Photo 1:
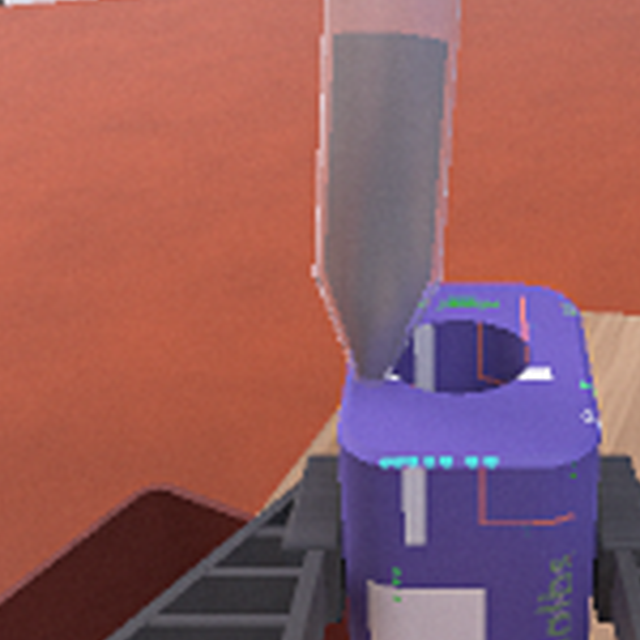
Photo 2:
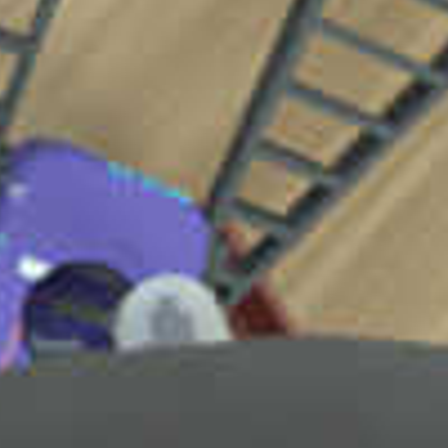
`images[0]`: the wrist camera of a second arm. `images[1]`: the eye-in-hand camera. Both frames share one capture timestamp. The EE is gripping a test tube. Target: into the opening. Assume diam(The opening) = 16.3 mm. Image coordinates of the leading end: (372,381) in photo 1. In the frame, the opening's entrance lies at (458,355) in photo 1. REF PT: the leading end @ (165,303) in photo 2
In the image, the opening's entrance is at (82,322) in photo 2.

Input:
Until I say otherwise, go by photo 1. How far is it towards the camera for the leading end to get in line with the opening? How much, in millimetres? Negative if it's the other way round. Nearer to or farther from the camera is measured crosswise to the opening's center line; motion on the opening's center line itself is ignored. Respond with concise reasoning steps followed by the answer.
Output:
Photo 1: leading end at (372,381), opening at (458,355)
Photo 2: leading end at (165,303), opening at (82,322)
Let g be the gap along the axis, d the offset away from photo 1's camera, and s the offset to the right in photo 1
s ≈ -9.4 mm
In photo 1 it looks -2.7 mm out along the axis: 0.87 g + 0.5 d + 0.02 s = -2.7
In photo 2 it looks 10.4 mm across the axis (right is positive): -0.77 d - 0.64 s = 10.4
Solving: g = 0.4 mm, d = -5.7 mm
So: -5.7

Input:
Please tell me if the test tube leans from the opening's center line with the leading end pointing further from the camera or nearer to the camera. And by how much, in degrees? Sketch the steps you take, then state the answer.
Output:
If it were straight, the test tube would be seen about 59° from end-on
It's seen about 66° from end-on
Its back end leans 66 - 59 = 7° further from the camera, so its leading end points nearer to the camera
So: Nearer, 7°

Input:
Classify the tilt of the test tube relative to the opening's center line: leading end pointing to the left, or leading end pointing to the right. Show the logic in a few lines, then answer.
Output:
Leading end at (372,381)
30 mm back along its center line: (387,101)
If it were straight, that would be at (361,110)
The difference has a component of 25.4 px to the right
At about 10.36 px/mm, that's 25.4 / 10.36 = 2.5 mm
Its back end leans asin(2.5 / 30) = 5° that way, so its leading end points to the left
So: Left

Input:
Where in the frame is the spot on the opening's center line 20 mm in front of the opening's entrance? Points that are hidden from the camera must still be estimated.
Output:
(457,187)

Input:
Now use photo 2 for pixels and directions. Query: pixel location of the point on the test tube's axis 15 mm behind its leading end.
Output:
(171,335)

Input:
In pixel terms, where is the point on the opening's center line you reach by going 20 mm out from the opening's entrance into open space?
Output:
(101,353)

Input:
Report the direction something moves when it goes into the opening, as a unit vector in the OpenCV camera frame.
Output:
[-0.16, -0.26, 0.95]

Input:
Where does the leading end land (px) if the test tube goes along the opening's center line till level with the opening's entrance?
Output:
(164,303)

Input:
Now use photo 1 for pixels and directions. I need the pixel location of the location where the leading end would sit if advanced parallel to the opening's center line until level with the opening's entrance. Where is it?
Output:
(372,383)
